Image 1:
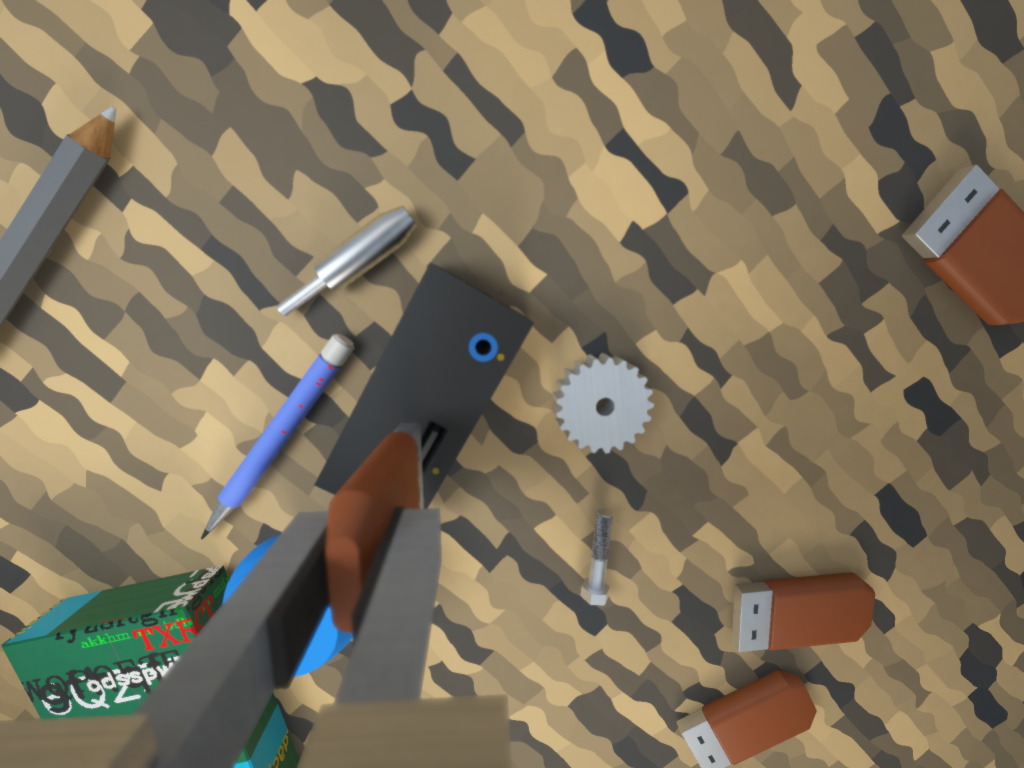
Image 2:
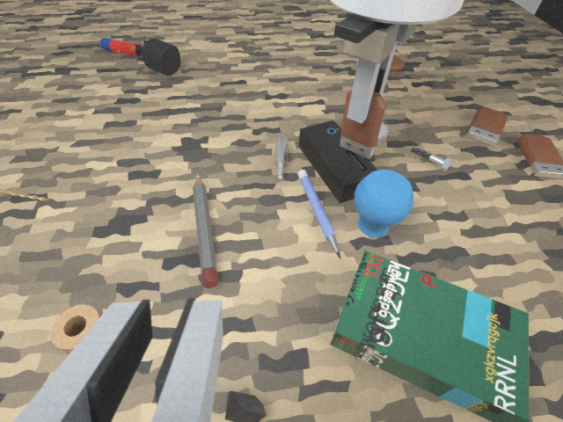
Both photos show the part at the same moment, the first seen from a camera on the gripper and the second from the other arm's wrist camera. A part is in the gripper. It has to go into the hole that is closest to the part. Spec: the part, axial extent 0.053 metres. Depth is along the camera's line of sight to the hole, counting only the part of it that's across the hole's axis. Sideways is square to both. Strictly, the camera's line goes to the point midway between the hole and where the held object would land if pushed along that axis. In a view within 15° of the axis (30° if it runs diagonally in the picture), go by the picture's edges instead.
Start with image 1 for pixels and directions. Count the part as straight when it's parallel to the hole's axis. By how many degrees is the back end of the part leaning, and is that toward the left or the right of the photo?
3°, toward the left.

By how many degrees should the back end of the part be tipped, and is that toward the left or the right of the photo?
3°, toward the right.

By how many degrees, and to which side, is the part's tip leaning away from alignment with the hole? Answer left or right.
3 degrees, right

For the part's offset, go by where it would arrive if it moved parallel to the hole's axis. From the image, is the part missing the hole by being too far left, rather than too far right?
Yes

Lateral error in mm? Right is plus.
-1.2 mm

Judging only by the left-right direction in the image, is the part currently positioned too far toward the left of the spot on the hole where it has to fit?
Yes

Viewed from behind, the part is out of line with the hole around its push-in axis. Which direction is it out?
Counterclockwise

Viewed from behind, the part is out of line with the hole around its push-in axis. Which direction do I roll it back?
Clockwise

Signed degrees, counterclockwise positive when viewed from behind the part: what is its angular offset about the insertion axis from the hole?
+30

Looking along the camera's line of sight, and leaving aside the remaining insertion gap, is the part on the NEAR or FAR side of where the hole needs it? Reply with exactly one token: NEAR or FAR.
NEAR
